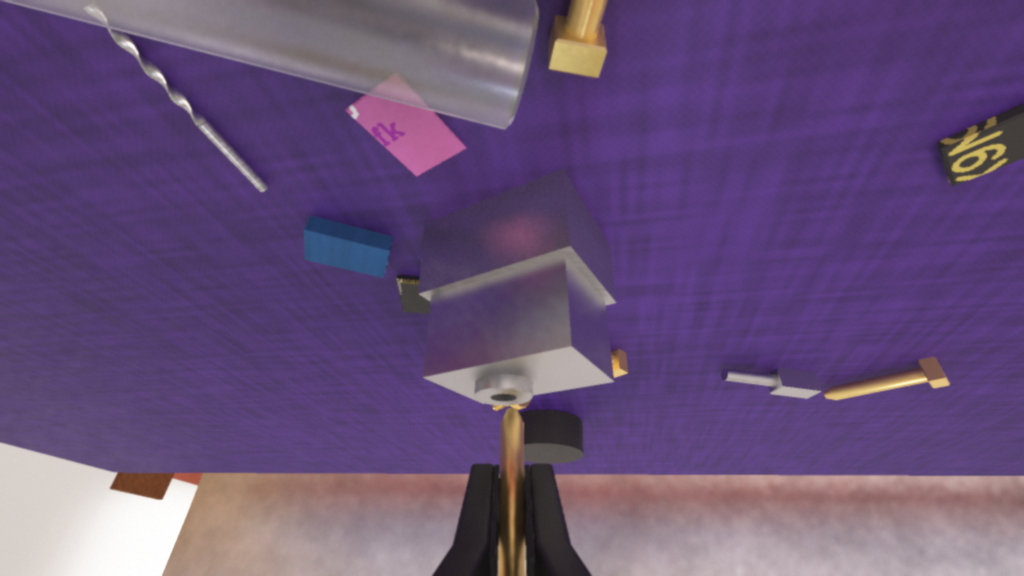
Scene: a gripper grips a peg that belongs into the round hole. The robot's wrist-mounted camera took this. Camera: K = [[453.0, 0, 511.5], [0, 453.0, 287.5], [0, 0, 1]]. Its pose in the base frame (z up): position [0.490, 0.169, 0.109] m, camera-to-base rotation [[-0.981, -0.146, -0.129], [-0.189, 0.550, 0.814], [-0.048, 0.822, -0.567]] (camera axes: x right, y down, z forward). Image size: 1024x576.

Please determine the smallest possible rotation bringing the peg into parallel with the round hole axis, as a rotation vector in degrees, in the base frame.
[0, 0, 0]

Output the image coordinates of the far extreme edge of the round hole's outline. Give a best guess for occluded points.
(503, 401)

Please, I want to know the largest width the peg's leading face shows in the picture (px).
10 px

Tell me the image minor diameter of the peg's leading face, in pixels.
3 px

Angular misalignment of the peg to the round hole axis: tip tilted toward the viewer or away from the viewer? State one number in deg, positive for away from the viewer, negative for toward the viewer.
-0.1

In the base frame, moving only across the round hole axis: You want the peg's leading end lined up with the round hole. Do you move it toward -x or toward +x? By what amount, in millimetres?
+x, 4.1 mm

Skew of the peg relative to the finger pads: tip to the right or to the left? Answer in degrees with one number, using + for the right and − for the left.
0.1

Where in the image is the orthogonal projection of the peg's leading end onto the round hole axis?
(503, 402)

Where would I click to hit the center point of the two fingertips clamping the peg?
(512, 486)

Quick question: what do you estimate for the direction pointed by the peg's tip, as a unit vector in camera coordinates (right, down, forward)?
[0.00, -0.87, 0.50]

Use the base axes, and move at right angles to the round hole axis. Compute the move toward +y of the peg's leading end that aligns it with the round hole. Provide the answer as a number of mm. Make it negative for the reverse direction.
-7.6

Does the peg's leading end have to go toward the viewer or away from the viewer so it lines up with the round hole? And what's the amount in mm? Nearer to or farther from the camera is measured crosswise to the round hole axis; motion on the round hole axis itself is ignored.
Toward, 8.2 mm

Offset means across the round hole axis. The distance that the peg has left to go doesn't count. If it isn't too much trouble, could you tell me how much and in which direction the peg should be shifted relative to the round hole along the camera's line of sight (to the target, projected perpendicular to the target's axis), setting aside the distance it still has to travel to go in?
8.2 mm toward the camera

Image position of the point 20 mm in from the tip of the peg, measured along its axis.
(512, 476)

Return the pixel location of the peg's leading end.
(512, 409)

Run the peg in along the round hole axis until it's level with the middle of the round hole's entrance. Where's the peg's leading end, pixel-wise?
(512, 405)

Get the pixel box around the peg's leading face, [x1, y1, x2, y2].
[506, 407, 517, 410]

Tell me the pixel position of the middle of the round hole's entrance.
(503, 397)

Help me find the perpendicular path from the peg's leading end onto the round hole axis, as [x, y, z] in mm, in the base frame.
[4.1, -7.6, 0.8]

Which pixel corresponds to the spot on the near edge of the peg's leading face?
(512, 407)

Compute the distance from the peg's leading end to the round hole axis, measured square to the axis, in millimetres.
8.6 mm
